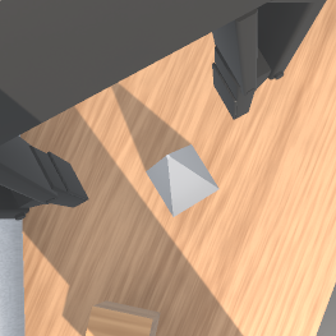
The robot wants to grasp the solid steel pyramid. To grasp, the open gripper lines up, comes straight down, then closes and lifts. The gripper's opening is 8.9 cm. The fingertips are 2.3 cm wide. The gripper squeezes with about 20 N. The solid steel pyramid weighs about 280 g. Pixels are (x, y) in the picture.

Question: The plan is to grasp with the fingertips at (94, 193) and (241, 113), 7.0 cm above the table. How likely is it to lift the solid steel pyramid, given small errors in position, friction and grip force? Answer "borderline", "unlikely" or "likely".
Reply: borderline
